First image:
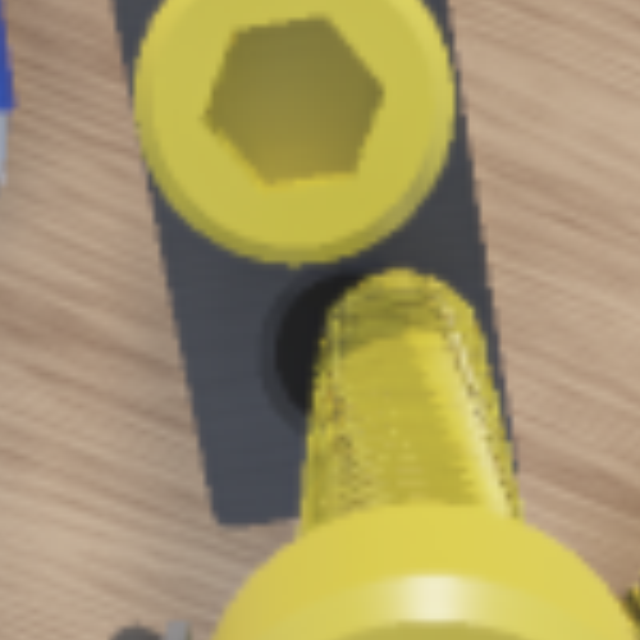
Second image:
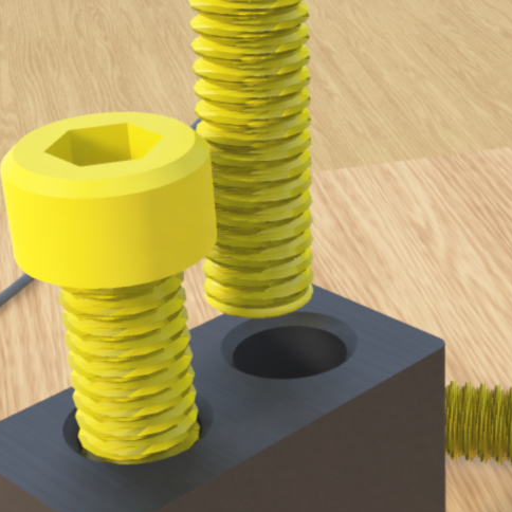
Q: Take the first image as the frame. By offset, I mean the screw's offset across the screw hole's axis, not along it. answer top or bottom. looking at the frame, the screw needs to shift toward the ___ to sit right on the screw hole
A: bottom
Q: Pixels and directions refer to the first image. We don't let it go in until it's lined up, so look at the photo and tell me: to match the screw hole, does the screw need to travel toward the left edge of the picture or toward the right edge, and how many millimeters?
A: Toward the left edge, 5.3 mm
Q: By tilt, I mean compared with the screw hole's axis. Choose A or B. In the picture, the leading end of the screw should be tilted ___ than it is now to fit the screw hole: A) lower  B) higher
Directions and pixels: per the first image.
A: A
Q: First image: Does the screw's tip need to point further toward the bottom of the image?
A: Yes
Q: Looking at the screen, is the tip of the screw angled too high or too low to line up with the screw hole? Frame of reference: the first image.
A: Too high
